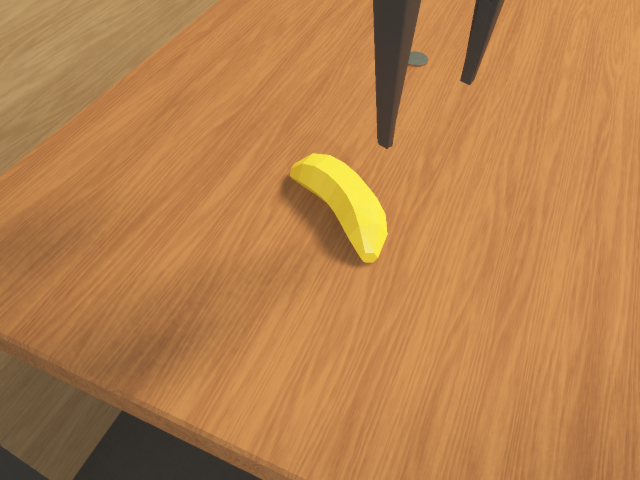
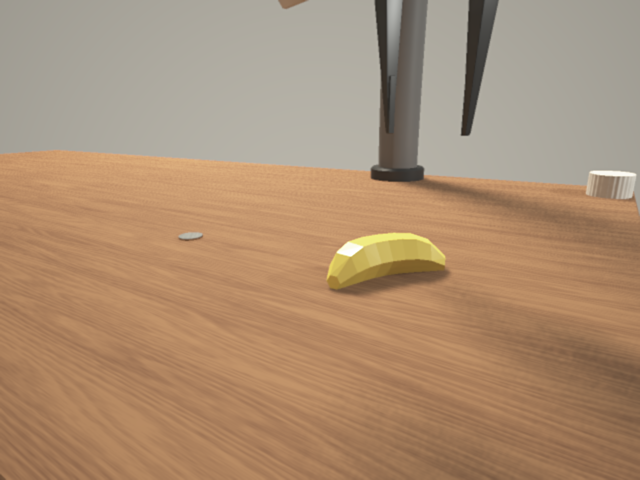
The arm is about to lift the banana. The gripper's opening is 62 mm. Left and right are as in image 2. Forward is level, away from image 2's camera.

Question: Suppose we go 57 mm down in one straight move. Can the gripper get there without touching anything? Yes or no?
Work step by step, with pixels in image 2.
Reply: Path of the gripper's tip: (424, 134) to (420, 213)
Height above the table: 91 mm to 35 mm
Nothing is in the way.
Answer: Yes
